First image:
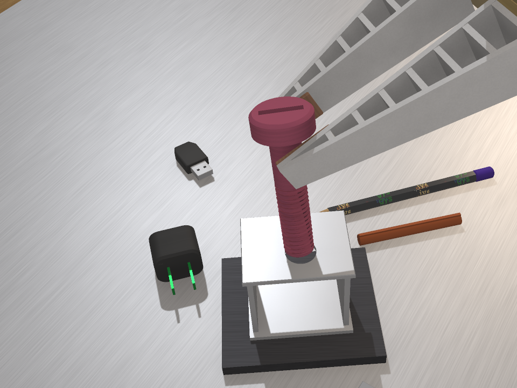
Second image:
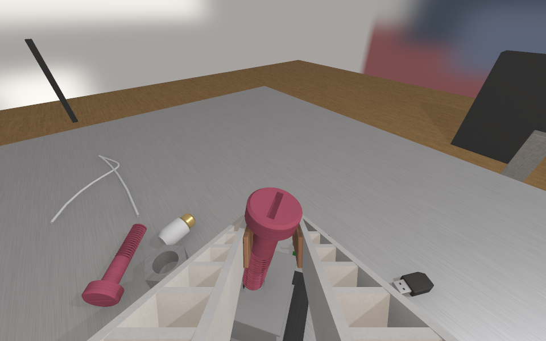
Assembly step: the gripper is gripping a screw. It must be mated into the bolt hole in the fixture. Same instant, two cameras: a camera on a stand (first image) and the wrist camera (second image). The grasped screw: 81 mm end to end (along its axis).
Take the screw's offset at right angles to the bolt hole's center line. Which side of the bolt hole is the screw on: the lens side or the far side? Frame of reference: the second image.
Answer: the far side

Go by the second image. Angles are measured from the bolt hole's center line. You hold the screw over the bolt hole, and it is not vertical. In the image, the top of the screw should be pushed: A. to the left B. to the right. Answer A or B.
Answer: A
